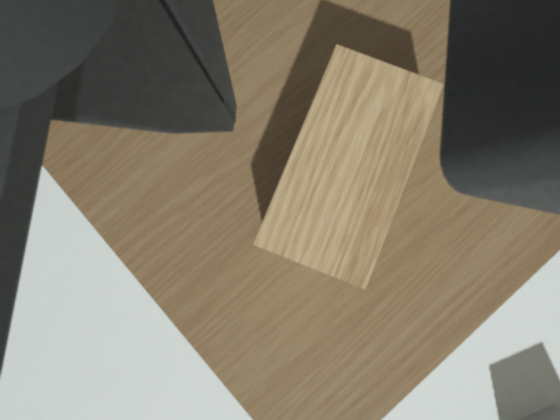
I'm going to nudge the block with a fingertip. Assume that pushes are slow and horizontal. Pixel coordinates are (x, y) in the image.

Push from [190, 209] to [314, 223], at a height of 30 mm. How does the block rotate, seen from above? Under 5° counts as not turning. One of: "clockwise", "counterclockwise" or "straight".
counterclockwise
